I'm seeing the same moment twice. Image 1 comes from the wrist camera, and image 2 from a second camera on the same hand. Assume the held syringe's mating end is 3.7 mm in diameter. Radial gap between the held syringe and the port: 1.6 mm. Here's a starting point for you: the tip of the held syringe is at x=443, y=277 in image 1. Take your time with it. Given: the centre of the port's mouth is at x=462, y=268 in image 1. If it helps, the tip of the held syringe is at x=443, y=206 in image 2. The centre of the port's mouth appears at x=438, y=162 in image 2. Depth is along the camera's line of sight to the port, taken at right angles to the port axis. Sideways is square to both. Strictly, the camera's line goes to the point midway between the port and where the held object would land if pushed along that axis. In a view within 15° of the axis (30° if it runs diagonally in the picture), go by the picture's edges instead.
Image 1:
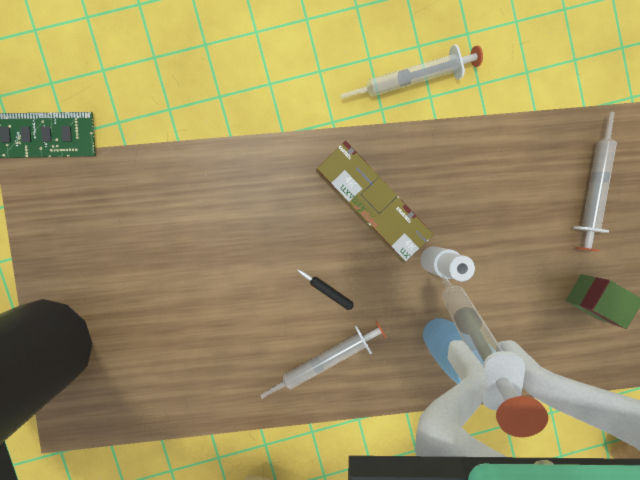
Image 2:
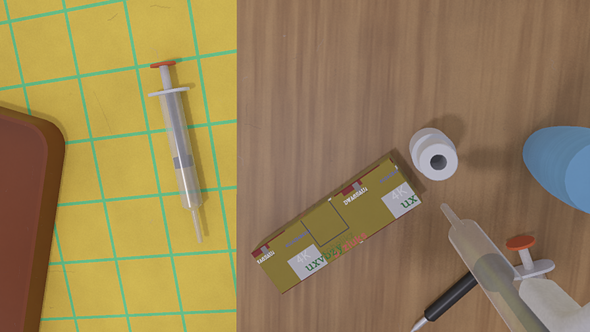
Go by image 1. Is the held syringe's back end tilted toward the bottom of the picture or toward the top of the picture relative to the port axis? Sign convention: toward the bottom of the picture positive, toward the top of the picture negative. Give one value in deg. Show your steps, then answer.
Tip at x=443, y=277
50 mm back along its center line: x=469, y=323
If it were straight, that would be at x=490, y=297
The difference has a component of 31.8 px toward the bottom of the picture
At about 2.26 px/mm, that's 31.8 / 2.26 = 14.1 mm
Its back end leans asin(14.1 / 50) = 16° that way, so its tip points toward the top of the picture
Final answer: +16

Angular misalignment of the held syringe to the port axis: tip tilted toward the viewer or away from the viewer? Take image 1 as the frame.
away

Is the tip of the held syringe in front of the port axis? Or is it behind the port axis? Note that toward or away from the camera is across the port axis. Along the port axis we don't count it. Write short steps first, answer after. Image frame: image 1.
Tip at x=443, y=277, port at x=462, y=268
Gap along the axis ≈ 10.6 mm
Pushed straight in, it lands at x=436, y=274
Its miss has a component of 21.7 px toward the viewer
Scale that way ≈ 1.58 px/mm
Offset = 21.7 / 1.58 = 13.7 mm
Final answer: in front
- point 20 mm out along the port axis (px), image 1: x=478, y=273
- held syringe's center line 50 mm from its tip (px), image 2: x=497, y=276
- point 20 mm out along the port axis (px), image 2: x=443, y=171
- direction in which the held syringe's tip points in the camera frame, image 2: [-0.04, -0.35, 0.93]
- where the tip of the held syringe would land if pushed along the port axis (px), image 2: x=441, y=200
